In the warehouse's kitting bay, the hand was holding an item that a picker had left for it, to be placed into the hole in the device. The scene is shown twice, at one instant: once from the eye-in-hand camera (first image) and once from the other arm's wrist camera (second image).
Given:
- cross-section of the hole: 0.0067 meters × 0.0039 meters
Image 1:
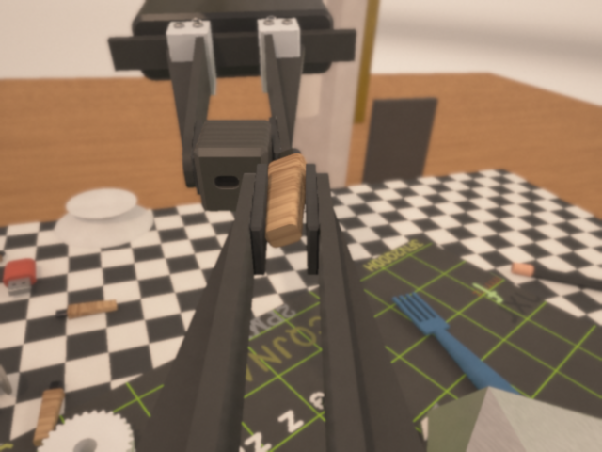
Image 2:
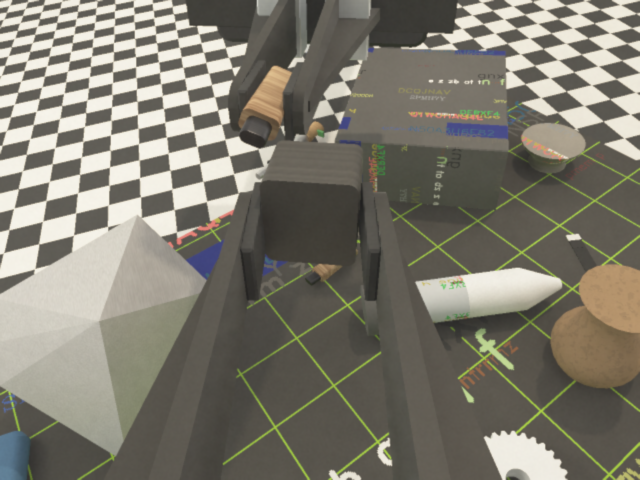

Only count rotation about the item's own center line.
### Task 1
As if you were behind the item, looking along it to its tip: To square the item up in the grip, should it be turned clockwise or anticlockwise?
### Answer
clockwise
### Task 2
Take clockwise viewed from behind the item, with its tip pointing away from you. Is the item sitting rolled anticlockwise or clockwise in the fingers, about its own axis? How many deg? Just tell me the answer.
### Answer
anticlockwise, 22 deg
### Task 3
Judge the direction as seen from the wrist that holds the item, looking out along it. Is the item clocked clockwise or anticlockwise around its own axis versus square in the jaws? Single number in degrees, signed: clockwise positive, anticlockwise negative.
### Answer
-22
